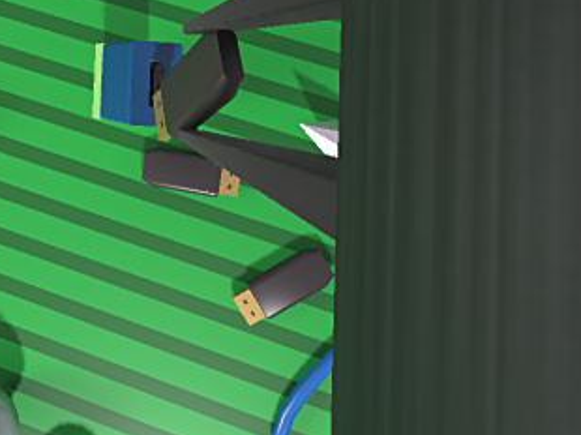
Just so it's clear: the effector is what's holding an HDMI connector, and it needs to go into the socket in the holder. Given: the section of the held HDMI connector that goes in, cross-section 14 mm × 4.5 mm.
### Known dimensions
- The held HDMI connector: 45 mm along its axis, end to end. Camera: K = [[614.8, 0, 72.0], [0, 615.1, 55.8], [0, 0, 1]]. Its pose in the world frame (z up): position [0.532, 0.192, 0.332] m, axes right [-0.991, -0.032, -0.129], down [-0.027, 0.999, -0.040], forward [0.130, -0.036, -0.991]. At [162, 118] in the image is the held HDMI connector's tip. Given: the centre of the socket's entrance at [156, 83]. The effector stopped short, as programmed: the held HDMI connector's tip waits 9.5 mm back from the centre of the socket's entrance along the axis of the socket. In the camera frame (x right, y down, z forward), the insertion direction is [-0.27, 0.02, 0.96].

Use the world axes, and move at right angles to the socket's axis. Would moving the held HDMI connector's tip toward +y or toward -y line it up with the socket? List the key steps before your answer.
Move toward the bottom of the picture ≈ -10.4 mm, along [0.08, 1.00, 0.03]
Move away from the viewer ≈ 1.1 mm, along [-0.91, 0.09, -0.39]
y: -10.4 × 1.0 + 1.1 × 0.09 = -10.3 mm
So: -y

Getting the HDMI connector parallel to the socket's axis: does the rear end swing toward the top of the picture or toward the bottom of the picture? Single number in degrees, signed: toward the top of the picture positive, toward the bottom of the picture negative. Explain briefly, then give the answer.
Leading end at [162, 118]
30 mm back along its center line: [204, 79]
If it were straight, that would be at [211, 127]
The difference has a component of 47.8 px toward the top of the picture
At about 3.93 px/mm, that's 47.8 / 3.93 = 12.2 mm
Its rear end leans asin(12.2 / 30) = 24° that way, so its leading end points toward the bottom of the picture
So: -24

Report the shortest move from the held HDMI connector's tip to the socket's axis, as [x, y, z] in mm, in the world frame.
[-1.9, -10.3, -0.7]

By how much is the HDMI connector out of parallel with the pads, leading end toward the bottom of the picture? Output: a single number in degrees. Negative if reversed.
24

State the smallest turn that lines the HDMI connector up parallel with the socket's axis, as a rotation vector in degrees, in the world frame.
[-22, -2, -10]

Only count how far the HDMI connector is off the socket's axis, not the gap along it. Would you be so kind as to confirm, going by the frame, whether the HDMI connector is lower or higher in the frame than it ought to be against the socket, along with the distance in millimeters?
Lower, 10.4 mm

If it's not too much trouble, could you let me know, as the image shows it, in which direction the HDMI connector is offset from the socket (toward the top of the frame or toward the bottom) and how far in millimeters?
Toward the bottom of the frame, 10.4 mm

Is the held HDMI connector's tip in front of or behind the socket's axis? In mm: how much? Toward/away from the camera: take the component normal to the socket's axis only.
In front, 1.1 mm

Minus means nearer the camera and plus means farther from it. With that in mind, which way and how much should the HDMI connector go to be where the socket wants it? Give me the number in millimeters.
+1.1 mm

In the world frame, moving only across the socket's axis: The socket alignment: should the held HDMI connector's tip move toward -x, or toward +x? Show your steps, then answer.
Move toward the bottom of the picture ≈ -10.4 mm, along [0.08, 1.00, 0.03]
Move away from the viewer ≈ 1.1 mm, along [-0.91, 0.09, -0.39]
x: -10.4 × 0.08 + 1.1 × -0.91 = -1.8 mm
So: -x

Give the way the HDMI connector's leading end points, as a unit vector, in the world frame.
[0.33, 0.41, -0.85]

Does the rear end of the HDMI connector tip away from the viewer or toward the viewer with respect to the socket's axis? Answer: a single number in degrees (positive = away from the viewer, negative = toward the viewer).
-4

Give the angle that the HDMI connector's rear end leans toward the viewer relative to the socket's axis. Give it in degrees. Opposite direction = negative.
4

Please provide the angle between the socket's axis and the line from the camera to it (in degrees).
24°

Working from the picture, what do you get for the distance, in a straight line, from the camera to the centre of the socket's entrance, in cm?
19.6 cm

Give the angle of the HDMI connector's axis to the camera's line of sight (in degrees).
30°

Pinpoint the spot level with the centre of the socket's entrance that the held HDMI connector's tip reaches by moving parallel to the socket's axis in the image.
[149, 116]

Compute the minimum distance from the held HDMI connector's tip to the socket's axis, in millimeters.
10.5 mm
